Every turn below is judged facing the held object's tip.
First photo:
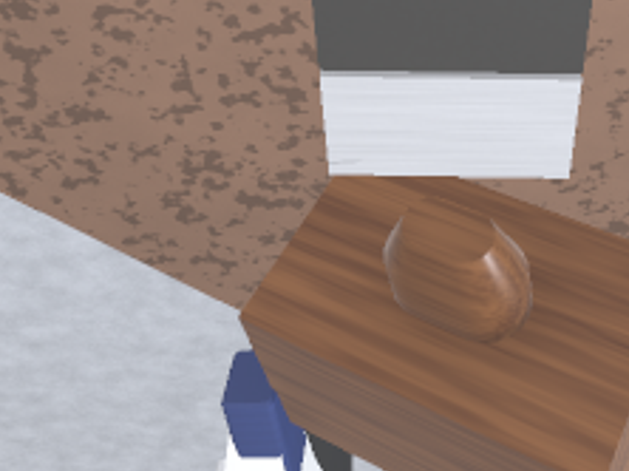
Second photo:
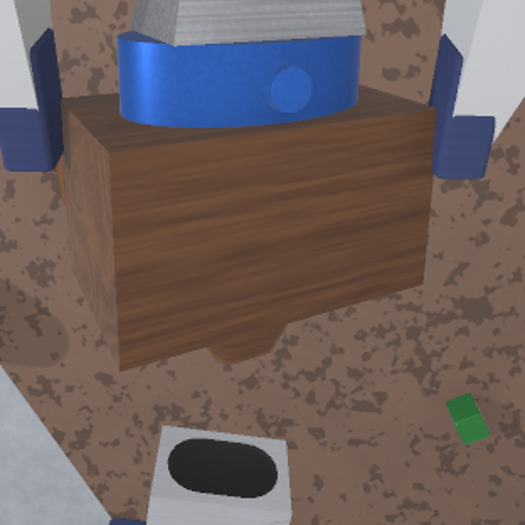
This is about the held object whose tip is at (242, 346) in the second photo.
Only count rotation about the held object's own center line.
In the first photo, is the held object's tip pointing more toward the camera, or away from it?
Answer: toward

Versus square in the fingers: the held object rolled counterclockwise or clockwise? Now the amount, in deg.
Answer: clockwise, 27°
